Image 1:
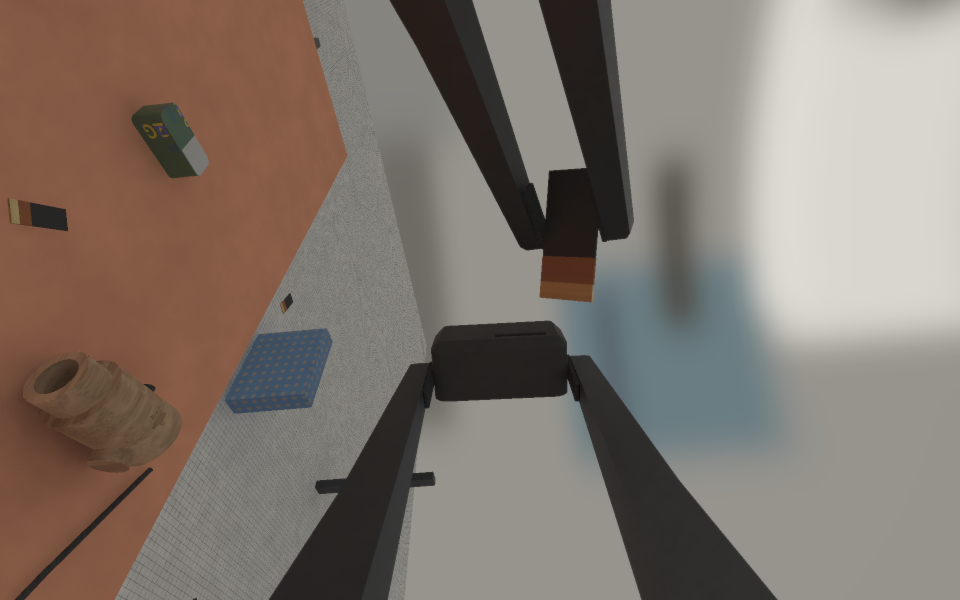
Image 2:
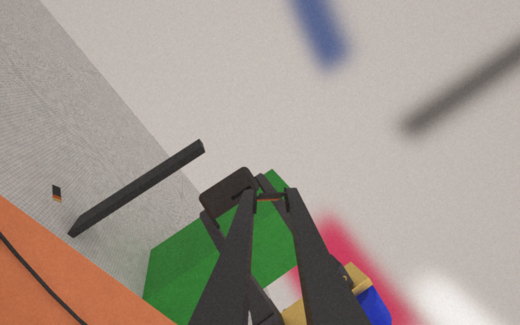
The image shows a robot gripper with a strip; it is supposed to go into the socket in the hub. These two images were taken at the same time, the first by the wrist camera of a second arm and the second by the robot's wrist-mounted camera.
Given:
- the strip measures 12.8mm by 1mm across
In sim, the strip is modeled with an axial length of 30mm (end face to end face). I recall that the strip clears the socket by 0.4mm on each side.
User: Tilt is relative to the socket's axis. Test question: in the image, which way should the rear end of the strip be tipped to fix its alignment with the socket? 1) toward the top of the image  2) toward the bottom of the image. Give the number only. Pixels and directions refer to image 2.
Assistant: 2

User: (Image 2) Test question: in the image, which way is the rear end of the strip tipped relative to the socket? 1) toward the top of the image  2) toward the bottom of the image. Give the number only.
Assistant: 1

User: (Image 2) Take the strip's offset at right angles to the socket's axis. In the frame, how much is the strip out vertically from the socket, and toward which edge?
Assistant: 3.1 mm, toward the bottom edge

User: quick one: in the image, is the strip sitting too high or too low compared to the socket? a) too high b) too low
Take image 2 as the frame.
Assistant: b

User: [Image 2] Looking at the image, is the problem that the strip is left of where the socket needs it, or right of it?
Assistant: It's right of it.

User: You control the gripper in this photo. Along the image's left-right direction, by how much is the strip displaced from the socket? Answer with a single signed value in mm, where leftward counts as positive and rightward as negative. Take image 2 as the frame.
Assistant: -14.2 mm

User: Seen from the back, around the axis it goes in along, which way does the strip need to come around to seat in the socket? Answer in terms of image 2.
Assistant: Counterclockwise
